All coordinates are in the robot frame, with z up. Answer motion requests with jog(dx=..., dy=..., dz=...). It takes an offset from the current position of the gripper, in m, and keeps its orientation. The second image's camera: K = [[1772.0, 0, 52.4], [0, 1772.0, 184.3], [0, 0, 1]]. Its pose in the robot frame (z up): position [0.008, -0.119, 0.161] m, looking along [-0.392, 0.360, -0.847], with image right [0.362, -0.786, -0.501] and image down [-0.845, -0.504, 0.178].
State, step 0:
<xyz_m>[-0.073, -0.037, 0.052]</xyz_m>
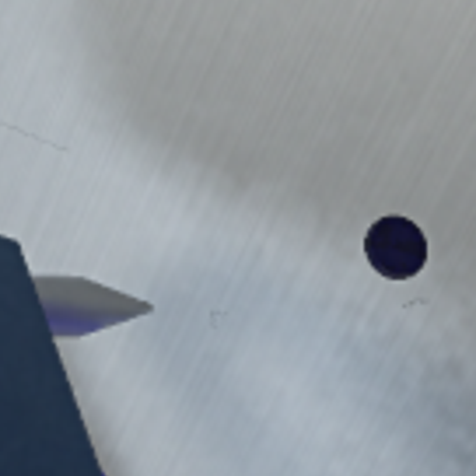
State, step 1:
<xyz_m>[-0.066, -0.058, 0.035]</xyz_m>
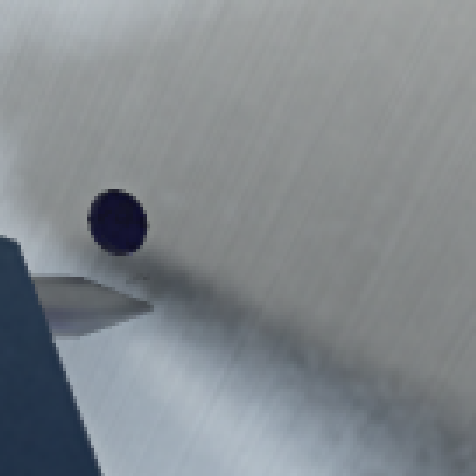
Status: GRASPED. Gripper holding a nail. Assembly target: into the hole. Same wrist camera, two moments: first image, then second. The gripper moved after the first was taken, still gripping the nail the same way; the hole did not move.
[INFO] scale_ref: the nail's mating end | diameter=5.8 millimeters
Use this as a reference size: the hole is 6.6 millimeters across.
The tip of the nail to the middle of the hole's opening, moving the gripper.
jog(dx=0.005, dy=0.007, dz=-0.001)
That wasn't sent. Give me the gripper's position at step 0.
[-0.073, -0.037, 0.052]
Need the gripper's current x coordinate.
-0.066
